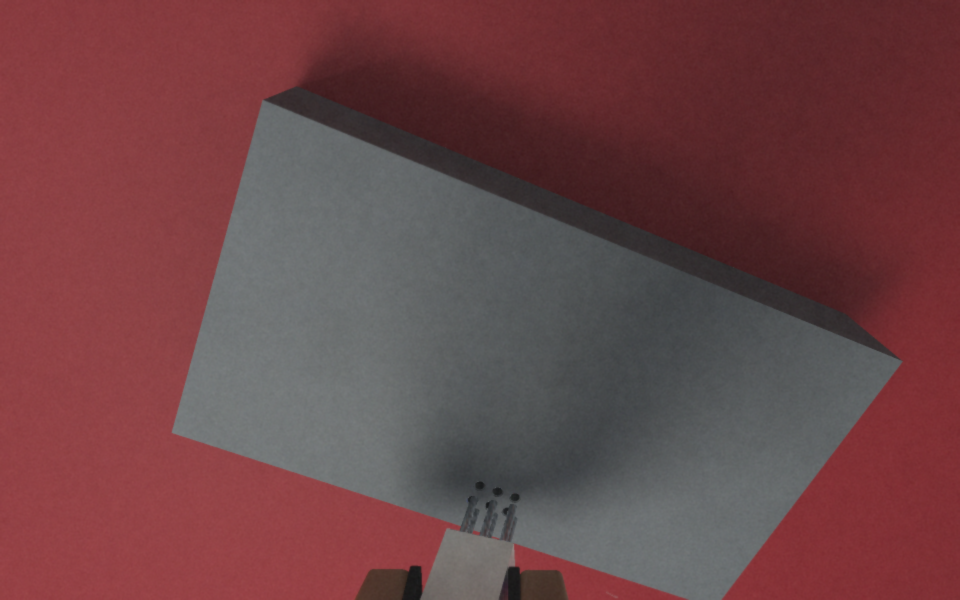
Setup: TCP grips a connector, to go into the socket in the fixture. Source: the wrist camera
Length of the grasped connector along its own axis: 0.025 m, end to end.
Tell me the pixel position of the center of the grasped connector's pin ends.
x=494, y=508

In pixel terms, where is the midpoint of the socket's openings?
x=493, y=499

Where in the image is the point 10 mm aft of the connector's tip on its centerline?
x=478, y=558

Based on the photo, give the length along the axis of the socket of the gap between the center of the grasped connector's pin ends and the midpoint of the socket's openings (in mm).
3.7

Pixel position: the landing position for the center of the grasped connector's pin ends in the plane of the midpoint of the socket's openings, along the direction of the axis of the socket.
x=493, y=494

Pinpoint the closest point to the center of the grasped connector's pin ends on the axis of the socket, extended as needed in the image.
x=494, y=513

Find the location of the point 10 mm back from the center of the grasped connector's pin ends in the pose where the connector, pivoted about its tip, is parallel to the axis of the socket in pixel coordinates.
x=495, y=550

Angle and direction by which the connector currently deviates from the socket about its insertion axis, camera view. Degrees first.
24° counterclockwise

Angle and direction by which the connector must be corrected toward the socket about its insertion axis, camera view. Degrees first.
24° clockwise

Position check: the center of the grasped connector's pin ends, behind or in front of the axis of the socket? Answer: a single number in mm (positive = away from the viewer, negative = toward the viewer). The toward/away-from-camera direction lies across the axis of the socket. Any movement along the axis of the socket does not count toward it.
-1.1

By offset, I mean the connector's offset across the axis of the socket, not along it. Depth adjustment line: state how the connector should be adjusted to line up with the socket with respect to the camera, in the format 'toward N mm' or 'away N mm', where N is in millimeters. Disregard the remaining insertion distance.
away 1.1 mm

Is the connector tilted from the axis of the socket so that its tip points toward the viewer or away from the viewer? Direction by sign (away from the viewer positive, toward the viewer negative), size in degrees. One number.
-14

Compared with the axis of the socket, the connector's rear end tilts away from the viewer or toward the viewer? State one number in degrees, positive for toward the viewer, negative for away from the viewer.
-14
